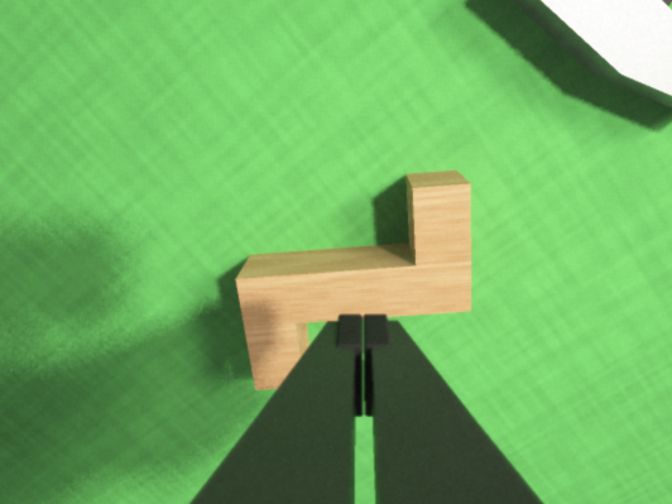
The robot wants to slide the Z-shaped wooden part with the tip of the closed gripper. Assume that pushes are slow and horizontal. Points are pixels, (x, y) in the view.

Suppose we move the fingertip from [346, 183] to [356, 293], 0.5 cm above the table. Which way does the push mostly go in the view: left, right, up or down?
down

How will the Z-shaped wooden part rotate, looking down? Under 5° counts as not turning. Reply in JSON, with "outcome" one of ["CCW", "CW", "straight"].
{"outcome": "straight"}
